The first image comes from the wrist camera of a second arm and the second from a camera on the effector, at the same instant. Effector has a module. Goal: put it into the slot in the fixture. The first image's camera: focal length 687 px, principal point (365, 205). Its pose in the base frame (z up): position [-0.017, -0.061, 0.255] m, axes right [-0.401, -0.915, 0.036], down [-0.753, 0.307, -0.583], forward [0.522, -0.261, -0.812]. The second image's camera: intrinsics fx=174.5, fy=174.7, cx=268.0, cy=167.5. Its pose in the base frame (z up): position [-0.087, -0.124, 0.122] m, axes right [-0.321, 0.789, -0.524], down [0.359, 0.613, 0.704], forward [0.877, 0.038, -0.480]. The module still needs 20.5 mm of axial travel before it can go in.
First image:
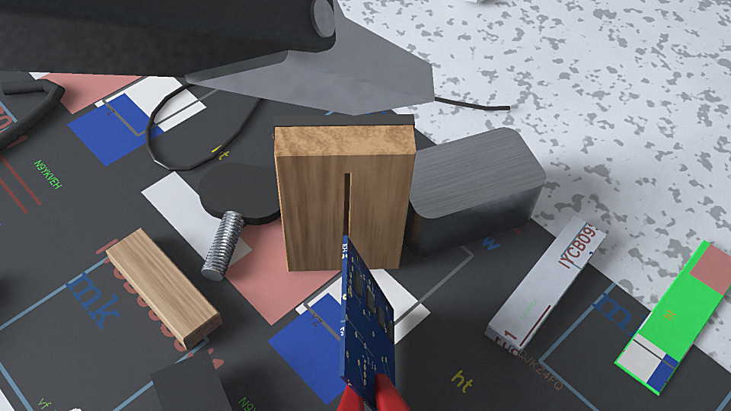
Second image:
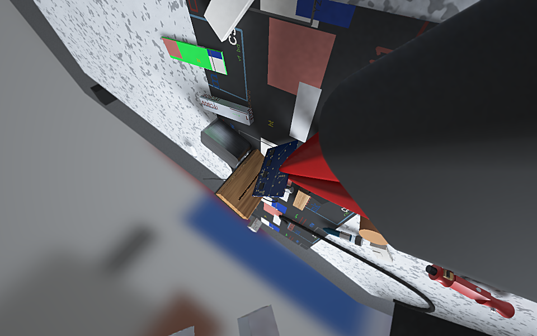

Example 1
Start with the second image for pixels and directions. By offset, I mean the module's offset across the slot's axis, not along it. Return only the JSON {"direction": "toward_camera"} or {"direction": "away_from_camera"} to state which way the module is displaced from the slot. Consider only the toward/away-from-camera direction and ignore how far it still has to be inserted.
{"direction": "toward_camera"}

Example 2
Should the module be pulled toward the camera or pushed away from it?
pushed

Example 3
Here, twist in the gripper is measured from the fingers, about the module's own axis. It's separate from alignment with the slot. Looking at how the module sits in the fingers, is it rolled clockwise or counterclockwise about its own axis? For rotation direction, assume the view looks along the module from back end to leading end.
Counterclockwise

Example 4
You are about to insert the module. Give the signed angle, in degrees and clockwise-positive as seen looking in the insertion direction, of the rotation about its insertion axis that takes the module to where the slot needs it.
+19°

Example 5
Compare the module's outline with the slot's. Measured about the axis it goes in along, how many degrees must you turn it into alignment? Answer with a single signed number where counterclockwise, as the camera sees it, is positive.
-19 degrees

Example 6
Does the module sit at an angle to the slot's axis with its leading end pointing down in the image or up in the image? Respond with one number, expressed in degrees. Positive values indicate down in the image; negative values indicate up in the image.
-1

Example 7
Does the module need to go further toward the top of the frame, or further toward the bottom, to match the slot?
Further toward the bottom

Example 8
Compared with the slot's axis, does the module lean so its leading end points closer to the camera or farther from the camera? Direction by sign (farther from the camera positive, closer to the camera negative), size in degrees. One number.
-4

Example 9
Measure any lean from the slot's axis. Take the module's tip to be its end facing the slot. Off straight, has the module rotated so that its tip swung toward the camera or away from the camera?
Toward the camera
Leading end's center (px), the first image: (370, 275)
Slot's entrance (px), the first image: (346, 223)
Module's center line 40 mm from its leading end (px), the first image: (370, 380)
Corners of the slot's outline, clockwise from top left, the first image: (344, 174), (350, 174), (347, 263), (343, 263)
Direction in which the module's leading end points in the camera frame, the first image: [0.01, -0.83, 0.55]
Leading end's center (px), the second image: (260, 171)
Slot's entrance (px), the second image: (253, 180)
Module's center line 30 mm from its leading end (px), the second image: (277, 168)
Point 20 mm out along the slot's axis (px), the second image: (262, 179)
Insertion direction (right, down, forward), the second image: [-0.58, 0.12, 0.81]
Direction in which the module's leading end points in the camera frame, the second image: [-0.63, 0.10, 0.77]
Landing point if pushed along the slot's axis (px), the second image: (251, 173)
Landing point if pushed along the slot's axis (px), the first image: (367, 229)
